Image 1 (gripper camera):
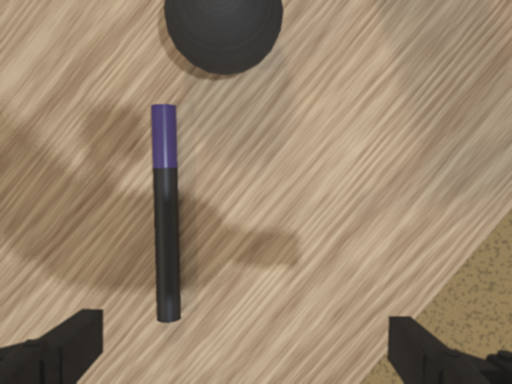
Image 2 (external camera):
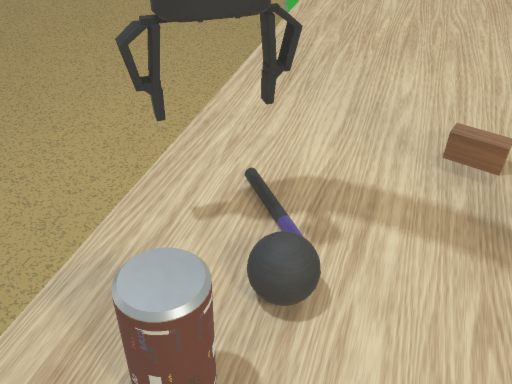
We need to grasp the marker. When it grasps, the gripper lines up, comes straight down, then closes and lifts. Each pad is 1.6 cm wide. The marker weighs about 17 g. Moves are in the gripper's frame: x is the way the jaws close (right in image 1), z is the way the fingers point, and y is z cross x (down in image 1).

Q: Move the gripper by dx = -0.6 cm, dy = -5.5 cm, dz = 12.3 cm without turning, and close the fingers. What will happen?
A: A finger hits the marker on the way in.
